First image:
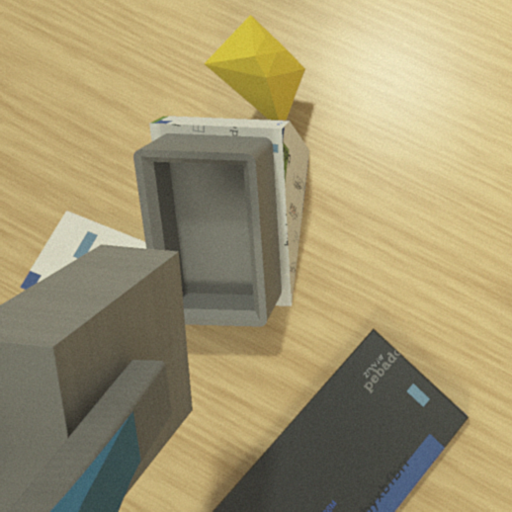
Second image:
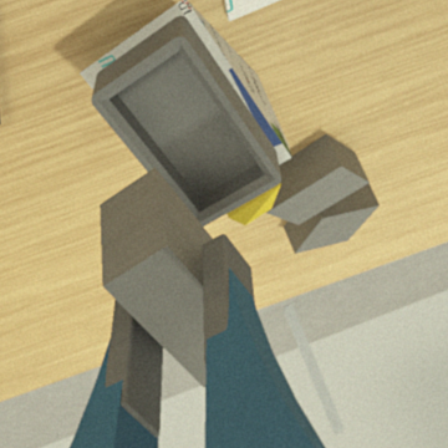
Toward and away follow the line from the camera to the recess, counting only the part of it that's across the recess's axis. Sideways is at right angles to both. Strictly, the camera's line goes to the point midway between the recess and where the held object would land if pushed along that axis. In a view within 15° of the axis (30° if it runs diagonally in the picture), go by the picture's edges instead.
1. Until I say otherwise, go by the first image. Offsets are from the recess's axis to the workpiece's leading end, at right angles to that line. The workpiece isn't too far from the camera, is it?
No, it isn't.
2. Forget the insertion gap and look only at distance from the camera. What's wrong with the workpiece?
Too close to the camera.
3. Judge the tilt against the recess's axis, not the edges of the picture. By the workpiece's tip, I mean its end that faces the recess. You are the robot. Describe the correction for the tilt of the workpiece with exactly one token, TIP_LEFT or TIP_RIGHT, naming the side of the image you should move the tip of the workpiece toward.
TIP_LEFT
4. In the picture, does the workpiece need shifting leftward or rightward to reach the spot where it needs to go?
It needs shifting leftward.
